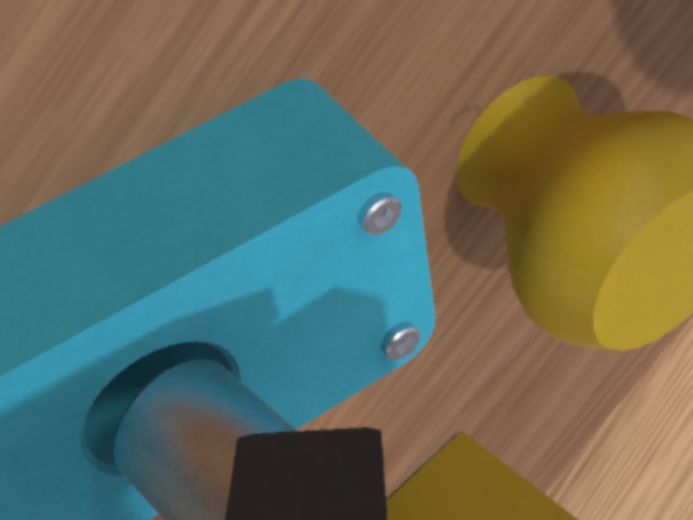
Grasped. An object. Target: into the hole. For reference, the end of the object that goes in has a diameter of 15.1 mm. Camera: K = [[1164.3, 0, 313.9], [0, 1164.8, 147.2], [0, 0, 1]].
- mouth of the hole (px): (163, 410)
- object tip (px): (166, 413)
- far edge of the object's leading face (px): (184, 441)
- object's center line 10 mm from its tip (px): (224, 468)
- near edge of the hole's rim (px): (135, 366)
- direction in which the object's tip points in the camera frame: [-0.66, -0.42, 0.63]
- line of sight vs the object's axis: 53.5°
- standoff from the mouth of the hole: 1.3 mm
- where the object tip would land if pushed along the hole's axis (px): (161, 404)
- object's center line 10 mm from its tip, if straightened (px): (209, 481)

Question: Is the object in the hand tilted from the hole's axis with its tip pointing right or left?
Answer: left

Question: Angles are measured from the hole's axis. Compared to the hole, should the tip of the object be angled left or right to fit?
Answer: Right.

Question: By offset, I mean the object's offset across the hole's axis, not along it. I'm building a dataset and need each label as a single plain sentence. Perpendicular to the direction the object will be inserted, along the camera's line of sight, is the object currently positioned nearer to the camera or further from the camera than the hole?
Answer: It is positioned nearer to the camera.

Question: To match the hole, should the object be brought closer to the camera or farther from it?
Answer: Farther
